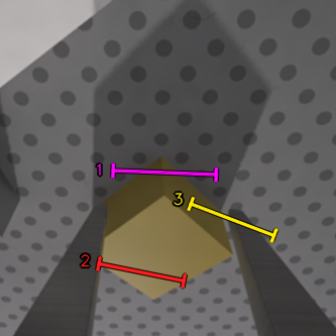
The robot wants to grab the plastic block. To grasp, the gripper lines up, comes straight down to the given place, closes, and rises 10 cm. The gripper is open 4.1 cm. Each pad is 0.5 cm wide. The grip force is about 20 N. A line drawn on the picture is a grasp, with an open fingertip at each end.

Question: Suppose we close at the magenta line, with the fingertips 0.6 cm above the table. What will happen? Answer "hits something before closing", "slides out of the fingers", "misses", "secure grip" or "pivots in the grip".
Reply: slides out of the fingers
